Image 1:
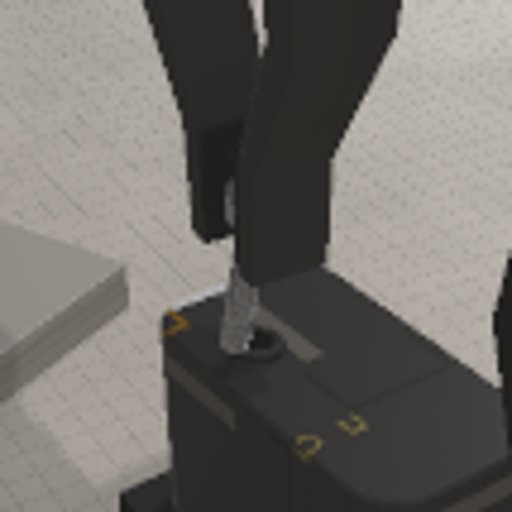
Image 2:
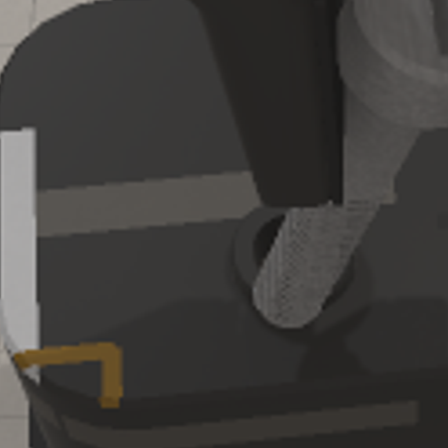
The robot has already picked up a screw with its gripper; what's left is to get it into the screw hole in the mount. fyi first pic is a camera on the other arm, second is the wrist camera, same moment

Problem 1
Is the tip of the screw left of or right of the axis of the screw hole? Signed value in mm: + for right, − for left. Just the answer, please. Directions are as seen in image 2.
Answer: -1.1
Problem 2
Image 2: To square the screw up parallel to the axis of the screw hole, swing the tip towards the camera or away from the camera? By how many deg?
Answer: towards, 3 degrees
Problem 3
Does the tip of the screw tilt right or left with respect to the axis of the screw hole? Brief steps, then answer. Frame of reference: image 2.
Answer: Tip at [286, 297]
30 mm back along its center line: [387, 105]
If it were straight, that would be at [256, 91]
The difference has a component of 127.4 px right
At about 14.31 px/mm, that's 127.4 / 14.31 = 8.9 mm
Its top leans asin(8.9 / 30) = 17° that way, so its tip points left
Answer: left
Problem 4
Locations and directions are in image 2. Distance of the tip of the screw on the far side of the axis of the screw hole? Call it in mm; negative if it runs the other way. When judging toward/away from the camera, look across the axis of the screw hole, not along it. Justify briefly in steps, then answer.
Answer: Image 2: tip at [286, 297], screw hole at [292, 248]
Image 1: tip at [234, 343], screw hole at [258, 340]
Let g be the gap along the axis, d the offset away from image 2's camera, and s the offset to the right in image 2
s ≈ -1.1 mm
In image 2 it looks -4.0 mm out along the axis: 0.5 g + 0.86 d + 0.01 s = -4.0
In image 1 it looks -0.4 mm out along the axis: 0.83 g + 0.34 d - 0.45 s = -0.4
Solving: g = 1.1 mm, d = -5.3 mm
Answer: -5.3
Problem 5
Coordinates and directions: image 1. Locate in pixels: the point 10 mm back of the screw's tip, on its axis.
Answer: [239, 309]
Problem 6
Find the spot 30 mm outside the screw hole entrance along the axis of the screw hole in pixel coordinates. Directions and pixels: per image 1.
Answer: [255, 207]
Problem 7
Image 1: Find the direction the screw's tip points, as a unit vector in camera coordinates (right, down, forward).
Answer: [-0.13, 0.53, 0.84]
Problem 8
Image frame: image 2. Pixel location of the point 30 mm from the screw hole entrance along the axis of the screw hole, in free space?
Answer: [265, 37]
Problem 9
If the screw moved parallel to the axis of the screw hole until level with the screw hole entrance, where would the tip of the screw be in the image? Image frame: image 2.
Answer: [287, 303]
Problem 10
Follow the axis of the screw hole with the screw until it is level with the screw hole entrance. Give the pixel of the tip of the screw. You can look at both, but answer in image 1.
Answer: [234, 347]
